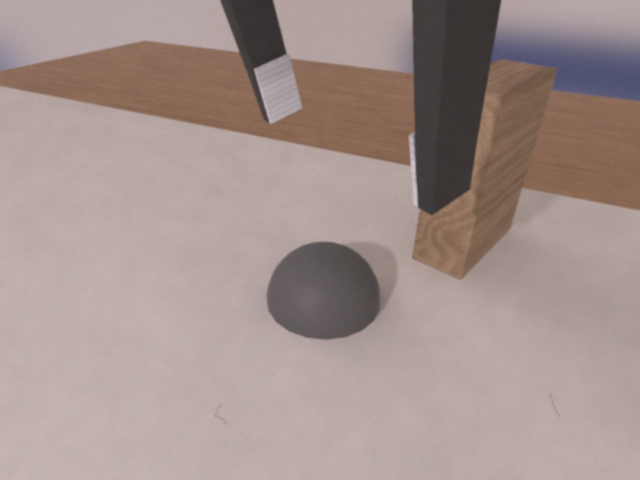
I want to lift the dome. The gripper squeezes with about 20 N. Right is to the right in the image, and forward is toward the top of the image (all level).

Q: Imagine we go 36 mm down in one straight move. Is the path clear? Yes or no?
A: Yes
